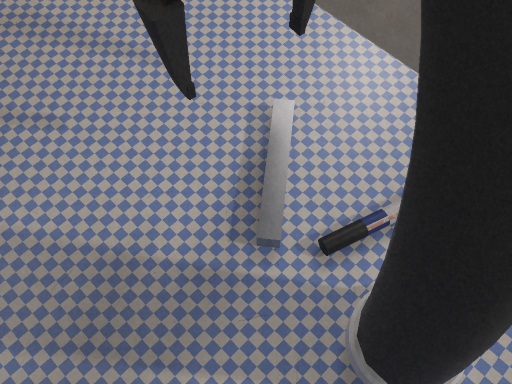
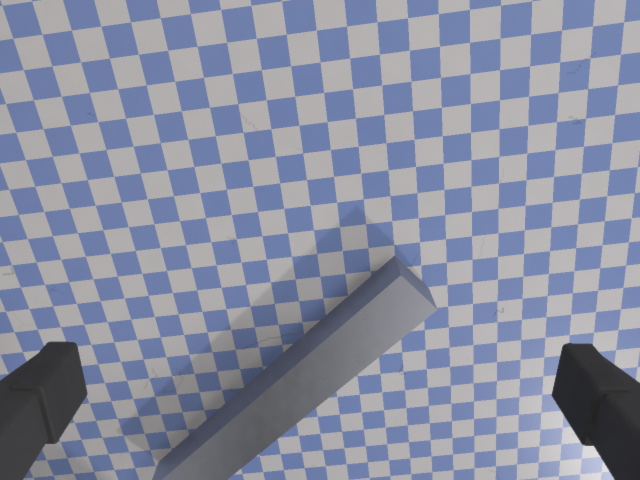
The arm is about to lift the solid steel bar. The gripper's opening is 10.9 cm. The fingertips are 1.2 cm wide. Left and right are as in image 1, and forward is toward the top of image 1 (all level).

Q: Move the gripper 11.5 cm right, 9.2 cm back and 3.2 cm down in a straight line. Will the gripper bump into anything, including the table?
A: No.
